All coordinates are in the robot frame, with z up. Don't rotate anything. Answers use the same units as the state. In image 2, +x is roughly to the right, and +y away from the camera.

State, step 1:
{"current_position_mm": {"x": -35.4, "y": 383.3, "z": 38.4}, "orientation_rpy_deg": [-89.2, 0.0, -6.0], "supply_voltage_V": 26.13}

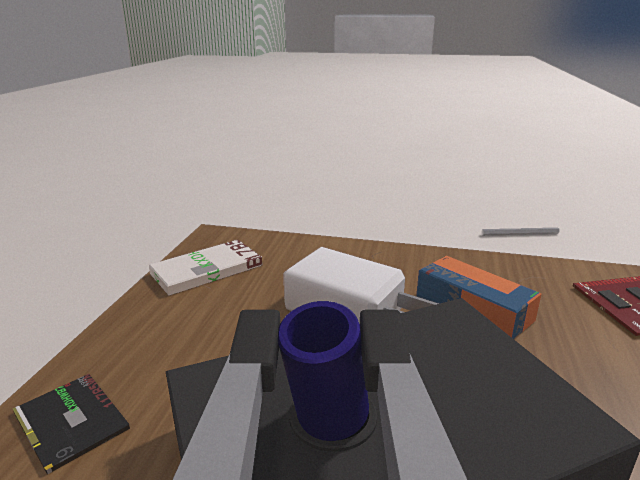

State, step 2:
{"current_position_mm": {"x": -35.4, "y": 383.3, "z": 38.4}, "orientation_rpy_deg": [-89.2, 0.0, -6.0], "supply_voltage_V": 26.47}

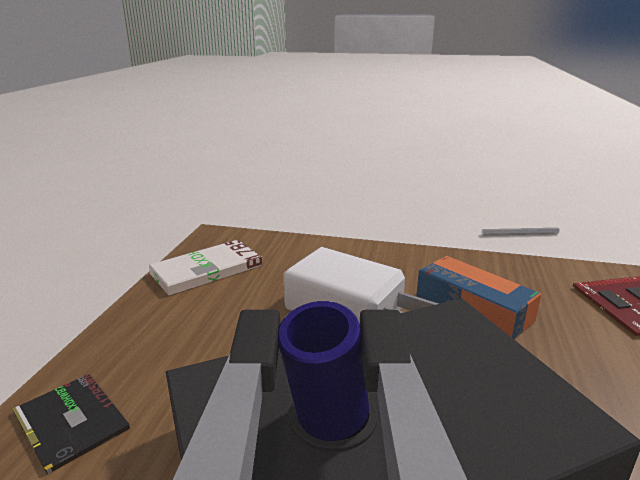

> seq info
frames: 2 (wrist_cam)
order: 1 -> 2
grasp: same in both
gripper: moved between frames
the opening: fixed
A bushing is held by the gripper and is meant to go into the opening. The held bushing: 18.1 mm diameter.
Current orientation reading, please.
[-89.2, 0.0, -6.0]
